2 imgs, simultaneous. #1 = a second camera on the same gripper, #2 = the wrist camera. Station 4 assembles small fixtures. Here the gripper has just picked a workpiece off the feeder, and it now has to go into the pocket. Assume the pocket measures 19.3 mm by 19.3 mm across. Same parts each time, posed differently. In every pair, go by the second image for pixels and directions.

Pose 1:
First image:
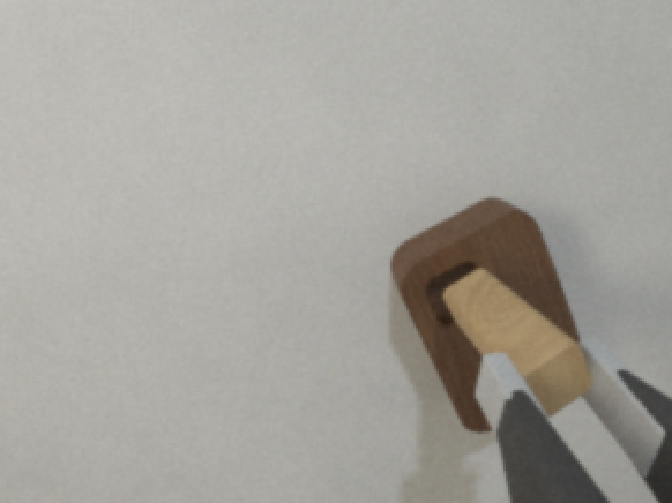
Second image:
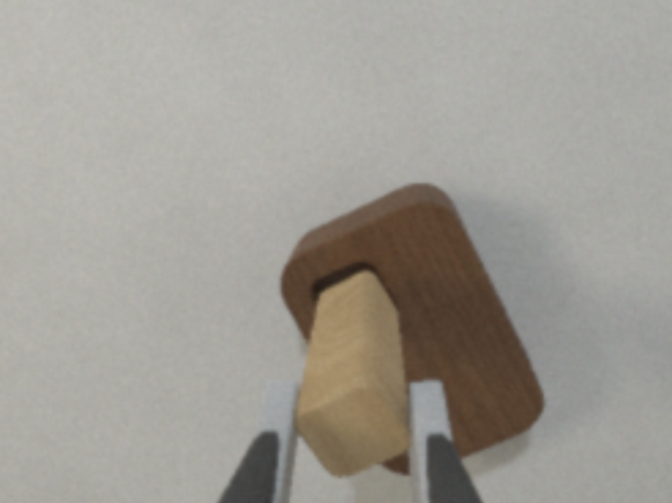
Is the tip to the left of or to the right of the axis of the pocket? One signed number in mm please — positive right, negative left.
+1.4

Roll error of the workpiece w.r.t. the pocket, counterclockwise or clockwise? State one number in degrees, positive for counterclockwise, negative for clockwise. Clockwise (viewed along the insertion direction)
+3.3

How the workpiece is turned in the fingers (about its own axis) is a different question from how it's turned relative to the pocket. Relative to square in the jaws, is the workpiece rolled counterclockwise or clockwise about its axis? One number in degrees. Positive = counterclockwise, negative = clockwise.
+30.5

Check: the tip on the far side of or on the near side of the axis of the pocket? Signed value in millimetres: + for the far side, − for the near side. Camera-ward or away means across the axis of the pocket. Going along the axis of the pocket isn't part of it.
-2.5

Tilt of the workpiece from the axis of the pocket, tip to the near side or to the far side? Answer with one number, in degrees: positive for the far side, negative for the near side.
+1.8

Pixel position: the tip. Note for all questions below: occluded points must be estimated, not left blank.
(358, 307)

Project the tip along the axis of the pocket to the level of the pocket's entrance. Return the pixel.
(360, 294)

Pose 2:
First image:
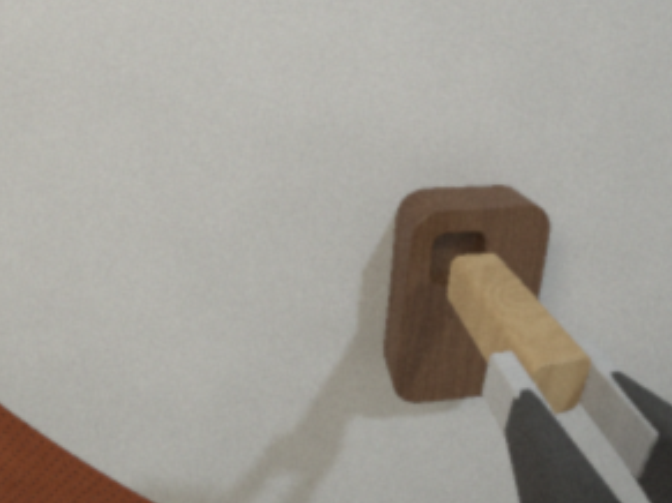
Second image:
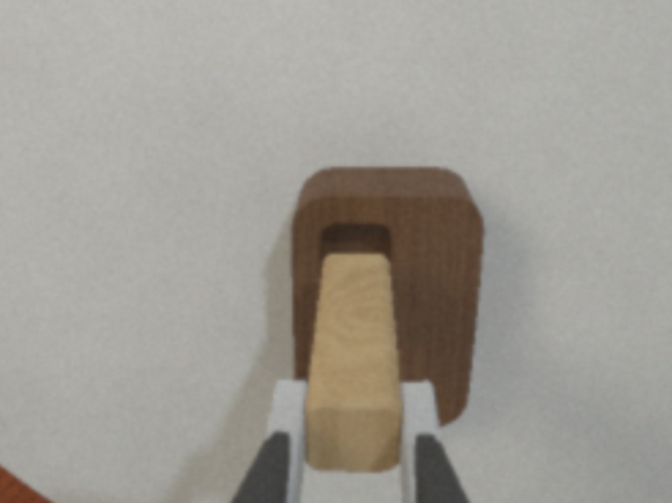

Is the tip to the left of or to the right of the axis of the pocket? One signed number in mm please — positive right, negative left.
0.0

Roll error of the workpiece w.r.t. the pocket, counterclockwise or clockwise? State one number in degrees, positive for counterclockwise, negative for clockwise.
0.0

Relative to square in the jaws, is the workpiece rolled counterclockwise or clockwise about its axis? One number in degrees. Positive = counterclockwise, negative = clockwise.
0.0

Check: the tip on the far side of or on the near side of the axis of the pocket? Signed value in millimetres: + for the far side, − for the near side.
0.0

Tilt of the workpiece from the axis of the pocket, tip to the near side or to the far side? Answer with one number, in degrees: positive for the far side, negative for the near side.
0.0

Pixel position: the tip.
(355, 281)

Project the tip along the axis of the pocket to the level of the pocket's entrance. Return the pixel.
(356, 257)

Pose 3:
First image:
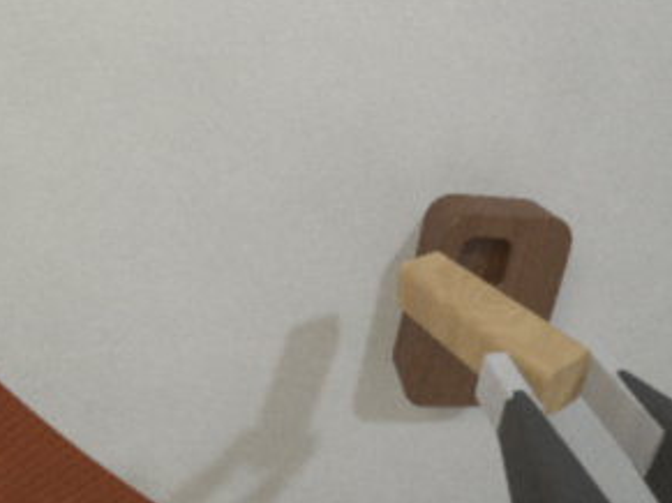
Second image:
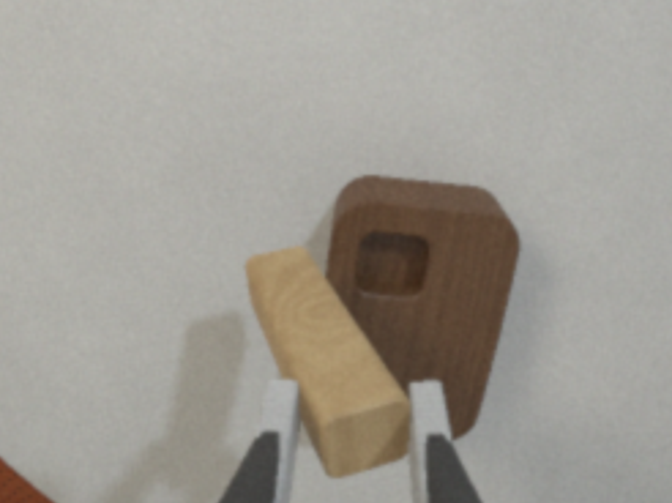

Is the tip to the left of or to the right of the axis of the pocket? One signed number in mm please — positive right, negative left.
-29.6

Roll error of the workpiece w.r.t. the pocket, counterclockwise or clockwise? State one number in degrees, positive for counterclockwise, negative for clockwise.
+12.5

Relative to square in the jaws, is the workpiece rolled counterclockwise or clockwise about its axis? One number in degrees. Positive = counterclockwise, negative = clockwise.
+5.0

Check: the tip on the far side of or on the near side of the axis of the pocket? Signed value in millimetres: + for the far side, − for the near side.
-3.2

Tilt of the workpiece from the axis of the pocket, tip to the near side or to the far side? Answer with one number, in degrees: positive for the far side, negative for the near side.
-2.7

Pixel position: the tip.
(279, 277)

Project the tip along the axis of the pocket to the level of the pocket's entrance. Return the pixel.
(286, 249)

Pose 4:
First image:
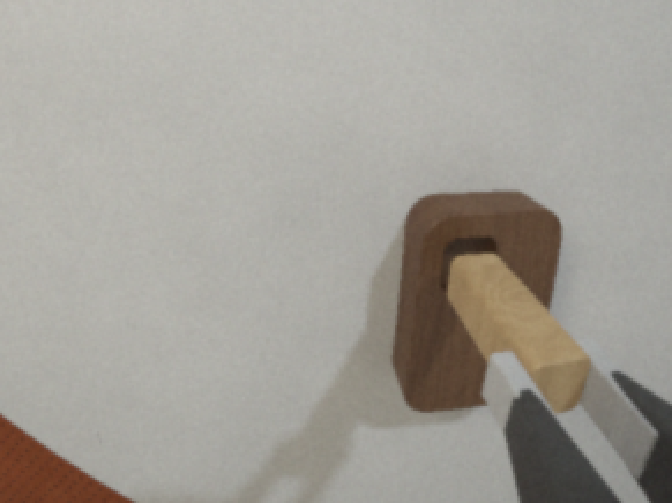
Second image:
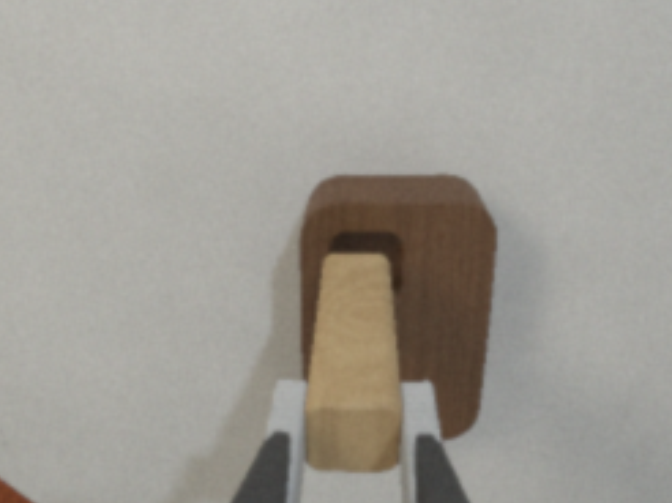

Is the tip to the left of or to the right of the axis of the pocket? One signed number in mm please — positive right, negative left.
-2.8

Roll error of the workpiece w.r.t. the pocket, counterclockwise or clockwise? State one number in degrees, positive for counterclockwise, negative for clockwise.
0.0

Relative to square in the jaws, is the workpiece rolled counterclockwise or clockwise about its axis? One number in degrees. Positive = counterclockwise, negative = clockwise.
0.0

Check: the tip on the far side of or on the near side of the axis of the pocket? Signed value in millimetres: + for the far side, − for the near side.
-0.3

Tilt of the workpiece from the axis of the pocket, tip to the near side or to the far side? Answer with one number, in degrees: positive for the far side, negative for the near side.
-1.1

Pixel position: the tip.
(355, 281)

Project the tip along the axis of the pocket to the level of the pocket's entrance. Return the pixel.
(356, 265)

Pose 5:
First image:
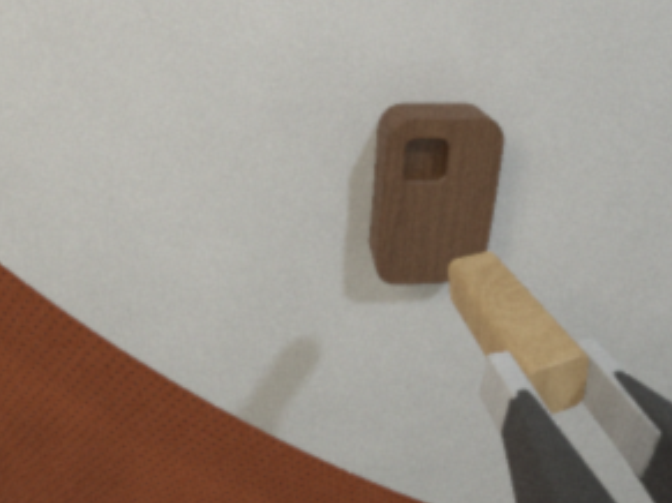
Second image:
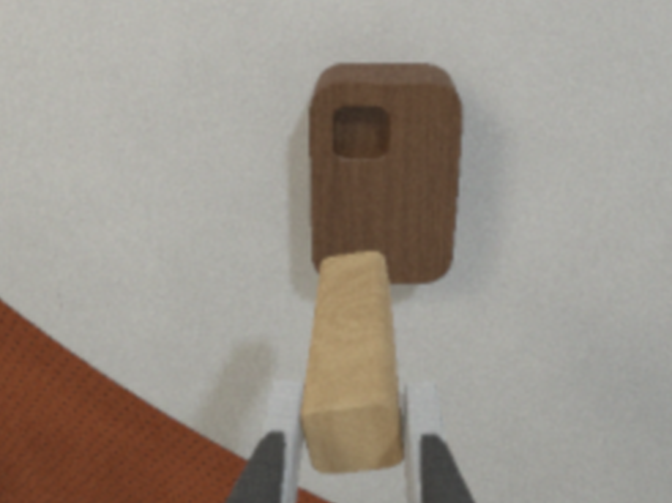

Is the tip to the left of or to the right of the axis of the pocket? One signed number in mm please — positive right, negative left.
+0.8

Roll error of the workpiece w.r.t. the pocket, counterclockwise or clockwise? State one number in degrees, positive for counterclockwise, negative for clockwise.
+10.3

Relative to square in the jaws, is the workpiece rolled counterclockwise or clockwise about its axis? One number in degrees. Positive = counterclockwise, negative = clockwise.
+10.3

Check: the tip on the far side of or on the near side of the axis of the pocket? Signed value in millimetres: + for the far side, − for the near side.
+13.4

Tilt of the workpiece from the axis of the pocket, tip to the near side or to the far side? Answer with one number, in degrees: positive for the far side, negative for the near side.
+7.1

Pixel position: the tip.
(356, 281)

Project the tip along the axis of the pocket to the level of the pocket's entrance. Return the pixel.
(361, 169)
